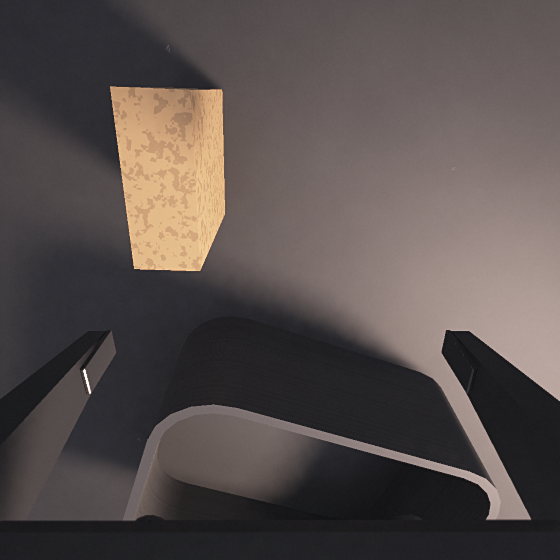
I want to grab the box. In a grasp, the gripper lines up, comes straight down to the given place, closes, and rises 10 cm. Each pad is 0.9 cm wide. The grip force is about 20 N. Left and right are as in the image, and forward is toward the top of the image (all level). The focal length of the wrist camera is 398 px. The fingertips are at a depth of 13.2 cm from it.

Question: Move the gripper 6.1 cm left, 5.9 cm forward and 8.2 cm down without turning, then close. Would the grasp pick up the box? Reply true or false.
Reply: true

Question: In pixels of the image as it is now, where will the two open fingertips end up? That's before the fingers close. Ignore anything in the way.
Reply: (24, 128) and (265, 129)

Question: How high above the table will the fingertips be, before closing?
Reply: 4.7 cm

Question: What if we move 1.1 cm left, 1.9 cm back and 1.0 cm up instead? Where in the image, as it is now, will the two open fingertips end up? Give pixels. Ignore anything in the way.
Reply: (80, 408) and (411, 408)

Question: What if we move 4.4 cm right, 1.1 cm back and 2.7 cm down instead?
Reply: (252, 324) and (521, 324)

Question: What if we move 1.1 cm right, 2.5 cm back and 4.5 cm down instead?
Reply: (184, 331) and (421, 331)

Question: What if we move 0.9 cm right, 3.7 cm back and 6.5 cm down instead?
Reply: (191, 329) and (401, 329)
